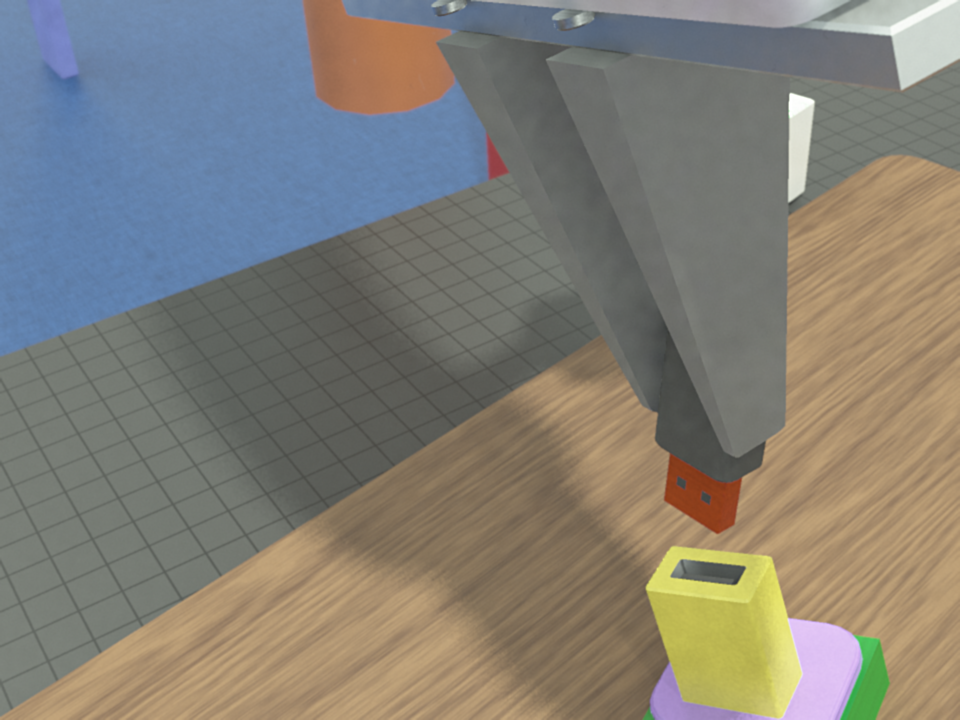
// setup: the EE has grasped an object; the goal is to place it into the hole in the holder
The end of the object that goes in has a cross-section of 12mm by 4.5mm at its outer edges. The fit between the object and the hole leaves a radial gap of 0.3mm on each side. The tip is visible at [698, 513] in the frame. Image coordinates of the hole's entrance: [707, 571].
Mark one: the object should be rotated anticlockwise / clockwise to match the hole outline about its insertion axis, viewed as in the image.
anticlockwise
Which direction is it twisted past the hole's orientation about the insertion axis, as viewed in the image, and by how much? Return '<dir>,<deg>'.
clockwise,18
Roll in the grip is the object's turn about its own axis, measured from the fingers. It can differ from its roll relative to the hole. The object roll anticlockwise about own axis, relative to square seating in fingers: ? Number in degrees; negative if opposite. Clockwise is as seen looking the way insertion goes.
+13
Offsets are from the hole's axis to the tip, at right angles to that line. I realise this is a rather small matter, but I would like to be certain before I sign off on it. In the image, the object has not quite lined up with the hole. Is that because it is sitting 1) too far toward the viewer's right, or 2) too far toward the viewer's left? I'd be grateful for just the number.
1
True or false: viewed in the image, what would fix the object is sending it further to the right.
False
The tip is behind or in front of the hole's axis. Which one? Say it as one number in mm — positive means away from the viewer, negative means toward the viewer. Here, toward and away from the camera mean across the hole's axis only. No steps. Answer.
-1
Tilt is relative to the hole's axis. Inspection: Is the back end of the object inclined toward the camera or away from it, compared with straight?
The back end is inclined 3° toward the camera.
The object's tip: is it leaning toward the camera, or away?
away
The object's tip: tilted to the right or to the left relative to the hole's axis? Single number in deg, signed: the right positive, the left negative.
-20
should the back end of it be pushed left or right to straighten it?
left
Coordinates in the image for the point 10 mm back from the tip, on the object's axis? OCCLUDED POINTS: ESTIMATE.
[705, 463]
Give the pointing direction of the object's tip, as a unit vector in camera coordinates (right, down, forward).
[-0.03, 0.86, 0.50]
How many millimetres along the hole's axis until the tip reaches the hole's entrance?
13 mm
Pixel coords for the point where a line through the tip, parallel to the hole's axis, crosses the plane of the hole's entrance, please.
[716, 572]
